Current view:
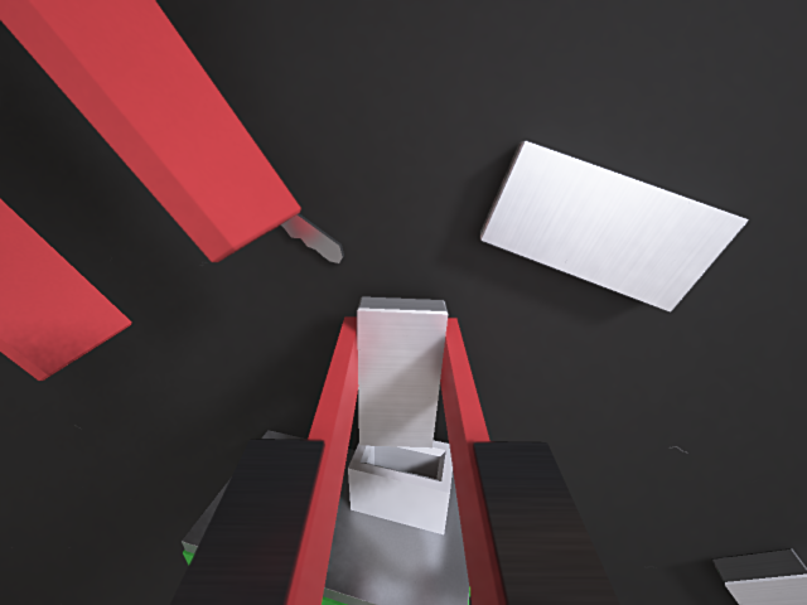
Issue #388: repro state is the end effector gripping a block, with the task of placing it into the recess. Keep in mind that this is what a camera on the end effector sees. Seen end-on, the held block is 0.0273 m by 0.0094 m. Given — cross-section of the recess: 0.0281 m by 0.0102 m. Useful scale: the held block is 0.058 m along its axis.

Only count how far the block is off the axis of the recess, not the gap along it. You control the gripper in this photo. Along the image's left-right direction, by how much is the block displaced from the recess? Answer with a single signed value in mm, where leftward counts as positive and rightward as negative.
+3.3 mm
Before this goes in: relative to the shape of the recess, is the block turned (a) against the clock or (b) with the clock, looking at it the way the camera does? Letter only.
a
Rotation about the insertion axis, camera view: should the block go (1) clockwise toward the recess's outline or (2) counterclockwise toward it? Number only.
1
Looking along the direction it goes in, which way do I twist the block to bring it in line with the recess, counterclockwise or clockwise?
Twist it 13.5° clockwise.
